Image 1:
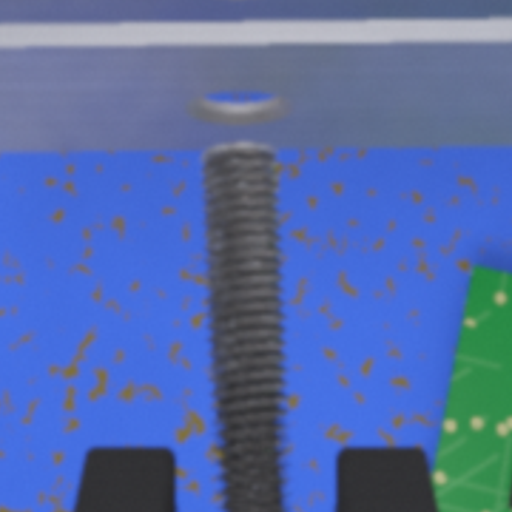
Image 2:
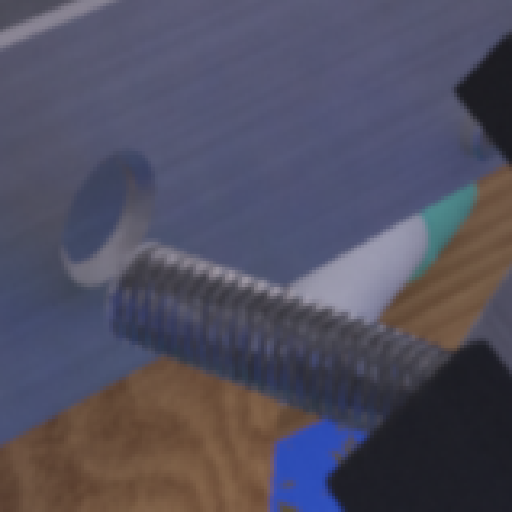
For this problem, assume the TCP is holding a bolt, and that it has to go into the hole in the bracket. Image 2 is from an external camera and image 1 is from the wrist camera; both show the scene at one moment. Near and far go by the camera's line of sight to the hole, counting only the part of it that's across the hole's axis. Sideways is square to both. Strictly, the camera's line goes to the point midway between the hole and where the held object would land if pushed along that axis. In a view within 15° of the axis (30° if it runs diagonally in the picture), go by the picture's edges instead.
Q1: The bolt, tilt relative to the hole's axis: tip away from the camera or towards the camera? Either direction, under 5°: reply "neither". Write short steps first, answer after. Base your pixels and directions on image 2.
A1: If it were straight, the bolt would be seen about 57° from end-on
It's seen about 58° from end-on
Its rear end leans 58 - 57 = 1° away from the camera, so its tip points towards the camera
Answer: neither

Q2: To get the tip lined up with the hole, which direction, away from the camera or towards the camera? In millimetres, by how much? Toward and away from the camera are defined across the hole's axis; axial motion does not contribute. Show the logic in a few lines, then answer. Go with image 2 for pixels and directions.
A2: Image 2: tip at [135, 289], hole at [109, 217]
Image 1: tip at [239, 152], hole at [239, 109]
Let g be the gap along the axis, d the offset away from image 2's camera, and s the offset downward in image 2
s ≈ 4.2 mm
In image 2 it looks 3.9 mm out along the axis: 0.83 g + 0.56 d - 0.01 s = 3.9
In image 1 it looks 0.0 mm across the axis (right is positive): 0.85 d - 0.53 s = 0.0
Solving: g = 3.0 mm, d = 2.6 mm
Answer: Towards, 2.6 mm
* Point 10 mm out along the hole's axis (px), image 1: [240, 209]
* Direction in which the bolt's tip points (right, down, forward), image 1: [-0.04, -0.96, 0.27]
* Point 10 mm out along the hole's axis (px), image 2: [213, 258]
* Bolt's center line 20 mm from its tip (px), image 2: [352, 371]
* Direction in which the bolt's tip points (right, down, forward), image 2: [-0.88, -0.22, 0.42]
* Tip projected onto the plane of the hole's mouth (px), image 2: [105, 277]
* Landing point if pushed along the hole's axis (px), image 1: [238, 123]
